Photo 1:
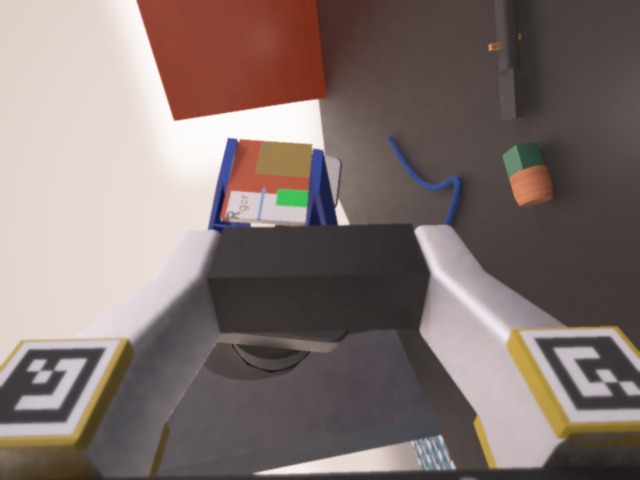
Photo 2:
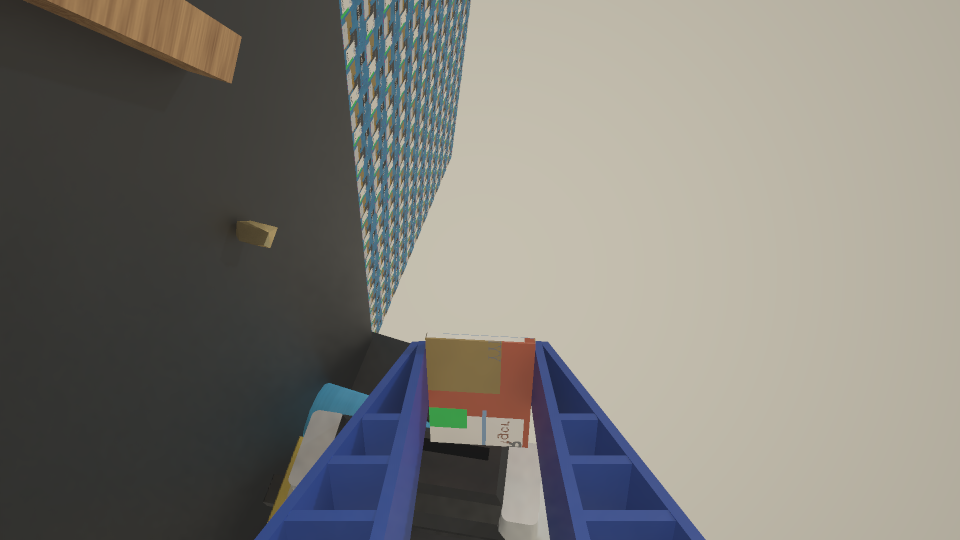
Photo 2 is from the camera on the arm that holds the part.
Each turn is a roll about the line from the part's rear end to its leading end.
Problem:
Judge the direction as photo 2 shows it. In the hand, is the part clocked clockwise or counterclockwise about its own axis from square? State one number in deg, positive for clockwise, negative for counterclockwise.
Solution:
4.2
